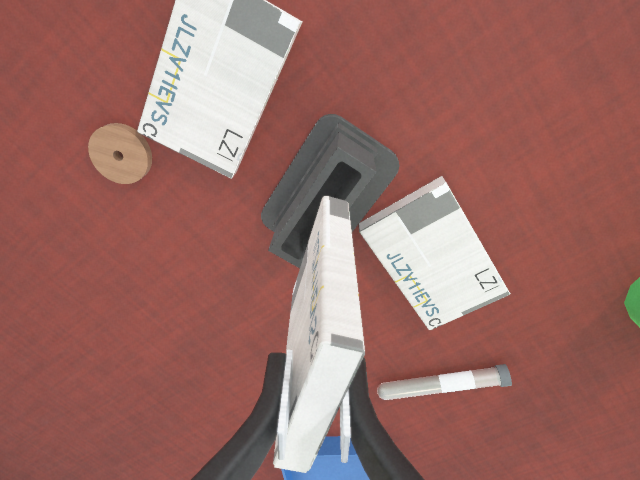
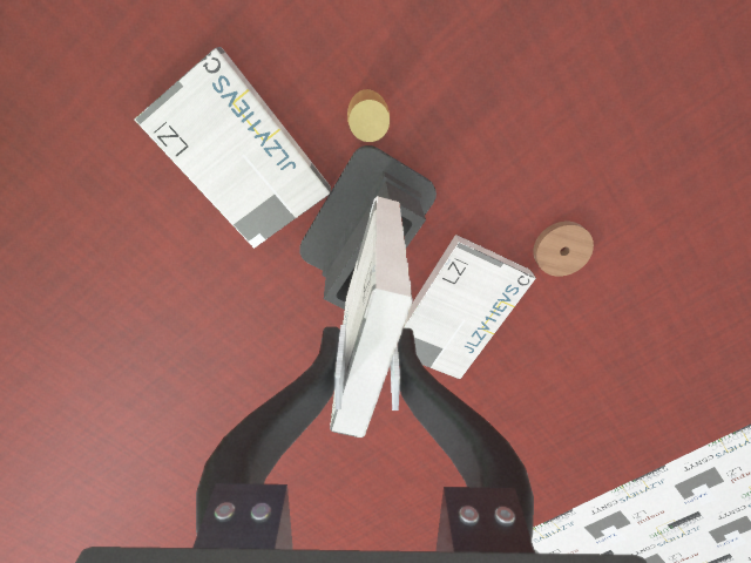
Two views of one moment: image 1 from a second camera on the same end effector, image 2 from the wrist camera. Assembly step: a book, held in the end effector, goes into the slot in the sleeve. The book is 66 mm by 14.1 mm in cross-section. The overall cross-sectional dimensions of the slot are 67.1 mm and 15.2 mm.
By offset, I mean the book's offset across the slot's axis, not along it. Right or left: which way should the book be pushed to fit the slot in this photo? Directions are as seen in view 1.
It should be pushed to the left.

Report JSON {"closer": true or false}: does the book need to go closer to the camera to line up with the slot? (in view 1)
{"closer": true}

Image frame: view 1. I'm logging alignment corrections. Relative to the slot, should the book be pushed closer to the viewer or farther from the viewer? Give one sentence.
It should be pushed closer to the viewer.

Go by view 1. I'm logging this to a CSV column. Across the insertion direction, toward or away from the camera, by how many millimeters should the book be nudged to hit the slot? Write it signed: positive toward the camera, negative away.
13

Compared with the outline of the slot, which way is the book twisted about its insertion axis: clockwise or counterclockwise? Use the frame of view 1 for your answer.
It's twisted counterclockwise.

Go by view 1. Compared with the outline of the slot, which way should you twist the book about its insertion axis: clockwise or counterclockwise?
Twist it clockwise.

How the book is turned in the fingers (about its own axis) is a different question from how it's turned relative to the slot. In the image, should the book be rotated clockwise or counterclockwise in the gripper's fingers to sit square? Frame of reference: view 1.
counterclockwise

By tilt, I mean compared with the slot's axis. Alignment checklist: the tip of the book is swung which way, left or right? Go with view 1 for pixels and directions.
left

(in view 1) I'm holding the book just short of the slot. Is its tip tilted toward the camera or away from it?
Toward the camera.

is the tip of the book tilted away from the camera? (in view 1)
no

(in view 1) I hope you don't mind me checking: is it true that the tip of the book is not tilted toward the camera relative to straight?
No
